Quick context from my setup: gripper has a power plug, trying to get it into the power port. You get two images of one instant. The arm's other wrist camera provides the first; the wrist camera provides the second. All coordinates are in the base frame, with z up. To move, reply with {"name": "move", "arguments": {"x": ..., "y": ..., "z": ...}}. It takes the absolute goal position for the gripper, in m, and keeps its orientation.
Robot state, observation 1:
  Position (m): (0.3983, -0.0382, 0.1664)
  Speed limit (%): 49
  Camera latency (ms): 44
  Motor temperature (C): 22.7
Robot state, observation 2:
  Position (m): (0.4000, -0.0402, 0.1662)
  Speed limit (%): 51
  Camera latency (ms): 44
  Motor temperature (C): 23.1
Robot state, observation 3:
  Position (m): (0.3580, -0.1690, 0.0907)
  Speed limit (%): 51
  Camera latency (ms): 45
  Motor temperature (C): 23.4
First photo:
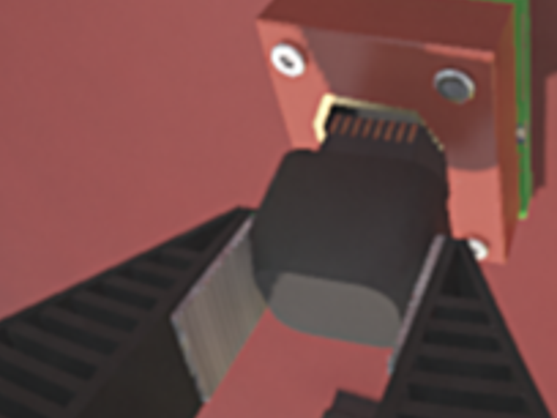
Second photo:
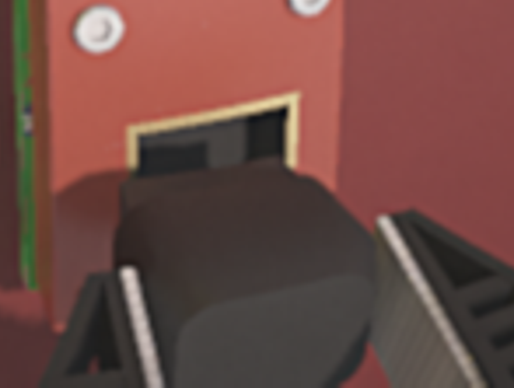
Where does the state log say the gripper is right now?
(0.3580, -0.1690, 0.0907)
